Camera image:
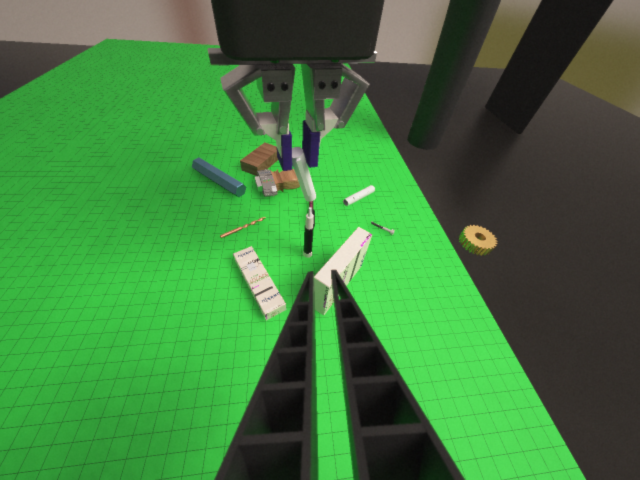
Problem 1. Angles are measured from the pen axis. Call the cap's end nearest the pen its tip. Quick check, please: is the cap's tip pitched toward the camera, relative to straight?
No
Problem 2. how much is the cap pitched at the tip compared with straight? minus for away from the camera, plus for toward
-14°
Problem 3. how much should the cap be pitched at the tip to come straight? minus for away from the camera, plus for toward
+14°
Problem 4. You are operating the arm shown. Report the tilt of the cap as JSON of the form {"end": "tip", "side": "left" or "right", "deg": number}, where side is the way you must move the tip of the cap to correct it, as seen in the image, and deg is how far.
{"end": "tip", "side": "left", "deg": 13}
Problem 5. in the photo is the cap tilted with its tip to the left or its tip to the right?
right
